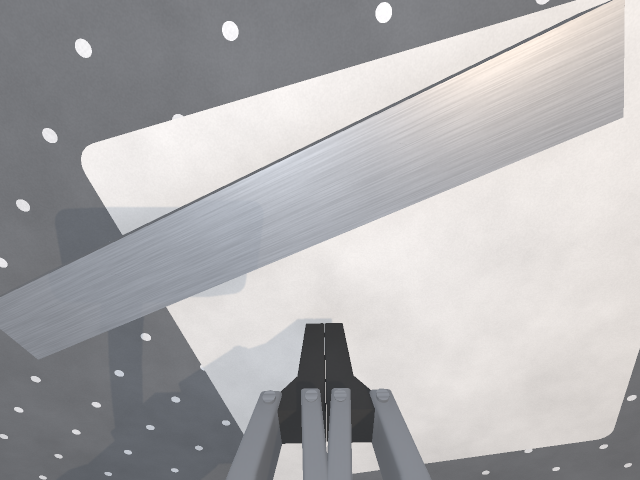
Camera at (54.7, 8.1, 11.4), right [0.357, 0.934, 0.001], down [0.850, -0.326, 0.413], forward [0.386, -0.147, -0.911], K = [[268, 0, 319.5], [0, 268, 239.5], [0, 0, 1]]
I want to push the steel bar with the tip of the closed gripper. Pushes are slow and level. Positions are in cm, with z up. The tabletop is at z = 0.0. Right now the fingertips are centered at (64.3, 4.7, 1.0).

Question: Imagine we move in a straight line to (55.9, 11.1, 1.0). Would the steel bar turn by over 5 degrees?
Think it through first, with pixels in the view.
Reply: The push goes from (324, 338) to (412, 120).
In the view, it goes mostly up.
The center of mass is at (254, 221).
The push's line passes right of the center of mass.
Pushing up, right of the center of mass, turns it counterclockwise.
Answer: Yes

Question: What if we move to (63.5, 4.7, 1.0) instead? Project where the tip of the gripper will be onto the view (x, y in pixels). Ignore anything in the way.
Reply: (318, 325)

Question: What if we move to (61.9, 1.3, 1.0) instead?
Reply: (243, 322)
